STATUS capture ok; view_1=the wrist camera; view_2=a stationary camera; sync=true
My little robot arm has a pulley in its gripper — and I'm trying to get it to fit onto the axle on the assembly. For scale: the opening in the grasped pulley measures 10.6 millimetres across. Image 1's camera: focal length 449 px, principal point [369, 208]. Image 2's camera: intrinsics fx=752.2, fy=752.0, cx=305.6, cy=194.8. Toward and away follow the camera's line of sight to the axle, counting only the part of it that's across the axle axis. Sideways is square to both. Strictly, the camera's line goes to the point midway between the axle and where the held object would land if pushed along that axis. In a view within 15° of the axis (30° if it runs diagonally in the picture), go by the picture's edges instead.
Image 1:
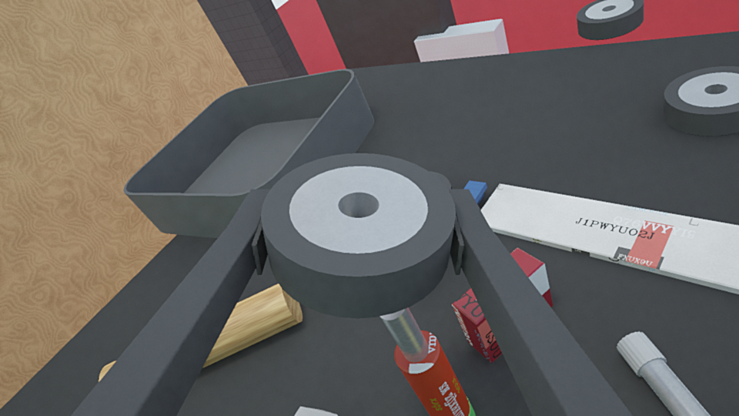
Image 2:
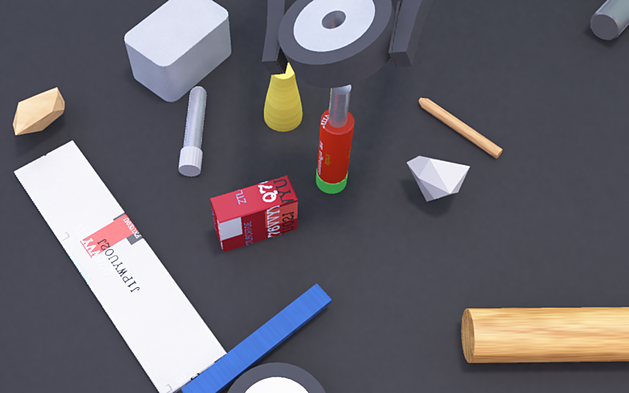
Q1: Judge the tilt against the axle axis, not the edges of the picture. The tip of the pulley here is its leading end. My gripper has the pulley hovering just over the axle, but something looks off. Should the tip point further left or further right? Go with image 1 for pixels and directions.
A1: Further right.

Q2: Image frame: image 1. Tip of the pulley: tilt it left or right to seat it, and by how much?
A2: Right by 20°
